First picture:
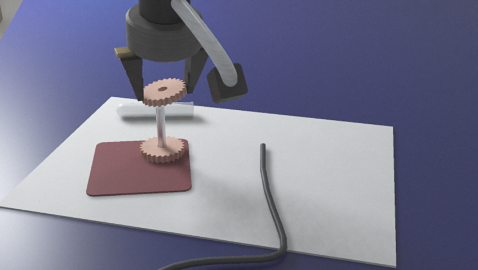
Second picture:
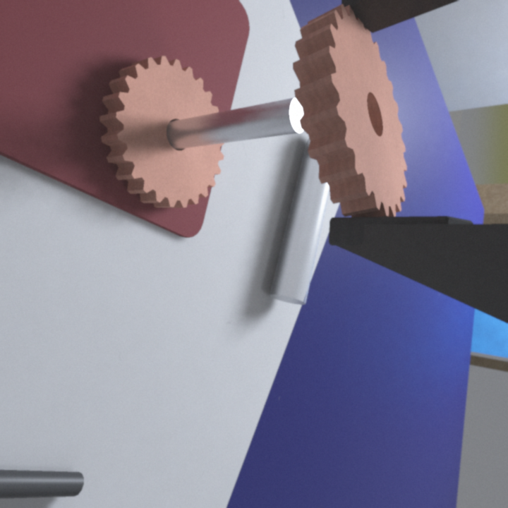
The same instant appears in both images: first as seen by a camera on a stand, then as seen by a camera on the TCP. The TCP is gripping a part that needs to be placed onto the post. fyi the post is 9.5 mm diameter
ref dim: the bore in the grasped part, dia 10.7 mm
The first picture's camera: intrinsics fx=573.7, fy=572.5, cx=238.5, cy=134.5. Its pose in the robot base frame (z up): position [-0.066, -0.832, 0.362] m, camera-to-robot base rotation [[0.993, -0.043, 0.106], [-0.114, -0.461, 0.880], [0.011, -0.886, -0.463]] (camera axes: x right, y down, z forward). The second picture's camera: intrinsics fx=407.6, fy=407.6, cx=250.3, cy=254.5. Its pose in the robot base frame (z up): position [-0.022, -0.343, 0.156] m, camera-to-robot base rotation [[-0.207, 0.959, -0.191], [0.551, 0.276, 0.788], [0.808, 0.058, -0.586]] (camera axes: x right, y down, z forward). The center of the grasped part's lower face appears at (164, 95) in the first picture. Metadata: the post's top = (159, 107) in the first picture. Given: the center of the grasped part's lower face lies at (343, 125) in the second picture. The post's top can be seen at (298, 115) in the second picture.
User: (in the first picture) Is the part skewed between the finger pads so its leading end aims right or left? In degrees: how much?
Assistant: Hard to tell from this view: probably between 2° right and 34° right. I'd look again from closer, or from another side.
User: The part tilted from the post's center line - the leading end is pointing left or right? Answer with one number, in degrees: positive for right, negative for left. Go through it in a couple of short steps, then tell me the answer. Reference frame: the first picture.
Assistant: Leading end at (164, 95)
10 mm back along its center line: (162, 87)
If it were straight, that would be at (163, 87)
The difference has a component of 1.8 px left
At about 0.94 px/mm, that's 1.8 / 0.94 = 1.9 mm
Its rear end leans asin(1.9 / 10) = 11° that way, so its leading end points right
=> 11
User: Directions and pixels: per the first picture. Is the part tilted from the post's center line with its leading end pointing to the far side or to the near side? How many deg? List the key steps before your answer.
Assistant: If it were straight, the part would be seen about 66° from end-on
It's seen about 64° from end-on
Its rear end leans 66 - 64 = 2° to the near side, so its leading end points to the far side
=> 2° to the far side
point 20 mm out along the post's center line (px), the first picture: (158, 90)
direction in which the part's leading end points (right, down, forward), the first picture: [0.17, 0.84, 0.52]
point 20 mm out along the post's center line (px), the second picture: (369, 103)
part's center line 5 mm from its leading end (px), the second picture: (362, 118)
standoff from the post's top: 14.5 mm
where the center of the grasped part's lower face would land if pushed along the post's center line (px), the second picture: (293, 132)
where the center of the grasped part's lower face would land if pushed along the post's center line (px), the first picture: (165, 107)
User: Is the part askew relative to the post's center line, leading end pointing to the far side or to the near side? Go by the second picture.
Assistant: near side
